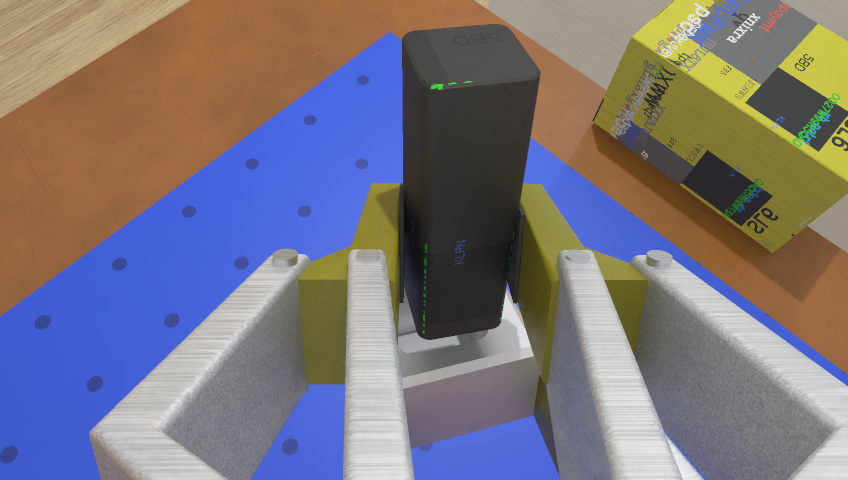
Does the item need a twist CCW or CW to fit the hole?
It needs a 3° twist CCW.
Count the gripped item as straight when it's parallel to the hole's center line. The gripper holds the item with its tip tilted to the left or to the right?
The tip is tilted to the left.
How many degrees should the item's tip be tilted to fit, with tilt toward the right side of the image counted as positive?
2°
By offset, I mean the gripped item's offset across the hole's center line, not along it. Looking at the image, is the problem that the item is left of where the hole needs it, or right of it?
It's right of it.
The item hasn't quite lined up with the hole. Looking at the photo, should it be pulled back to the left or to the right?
It should be pulled back to the left.
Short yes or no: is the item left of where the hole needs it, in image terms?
No
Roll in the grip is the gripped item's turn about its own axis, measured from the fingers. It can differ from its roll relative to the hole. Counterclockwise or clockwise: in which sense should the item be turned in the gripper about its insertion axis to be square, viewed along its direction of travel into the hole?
Clockwise
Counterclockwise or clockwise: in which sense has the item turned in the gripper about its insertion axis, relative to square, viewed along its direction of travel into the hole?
Counterclockwise
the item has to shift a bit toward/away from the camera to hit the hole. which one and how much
away, 4.2 mm
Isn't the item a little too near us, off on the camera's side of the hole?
Yes
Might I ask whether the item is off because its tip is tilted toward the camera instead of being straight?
No
